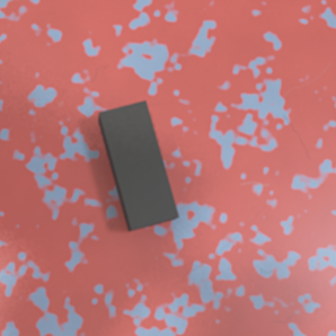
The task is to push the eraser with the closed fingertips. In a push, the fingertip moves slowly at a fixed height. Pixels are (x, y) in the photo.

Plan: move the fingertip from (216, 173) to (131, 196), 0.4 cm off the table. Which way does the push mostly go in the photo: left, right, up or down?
left

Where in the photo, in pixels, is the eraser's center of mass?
(137, 167)

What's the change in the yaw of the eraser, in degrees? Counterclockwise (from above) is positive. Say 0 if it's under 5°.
-48
